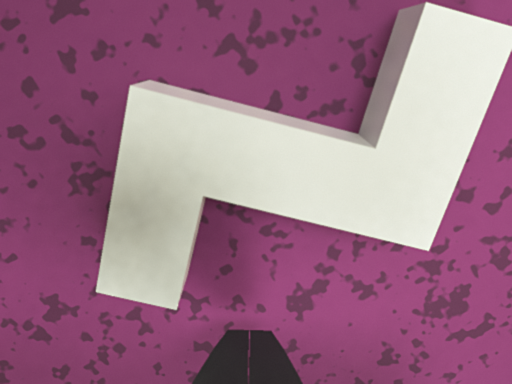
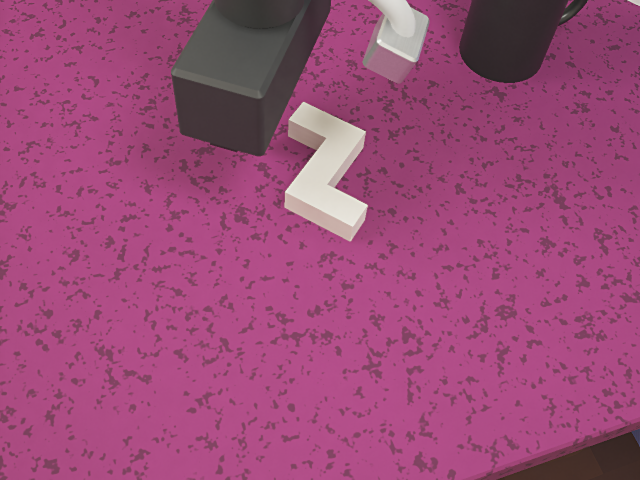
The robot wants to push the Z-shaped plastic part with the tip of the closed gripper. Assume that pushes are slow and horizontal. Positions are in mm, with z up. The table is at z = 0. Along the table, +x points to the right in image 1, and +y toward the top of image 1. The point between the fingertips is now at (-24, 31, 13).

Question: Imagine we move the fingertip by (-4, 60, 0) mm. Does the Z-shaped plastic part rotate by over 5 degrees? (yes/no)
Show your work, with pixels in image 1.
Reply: The push goes from (249, 344) to (233, 135).
In image 1, it goes mostly up.
The center of mass is at (285, 163).
The push's line passes left of the center of mass.
Pushing up, left of the center of mass, turns it clockwise.
Answer: yes
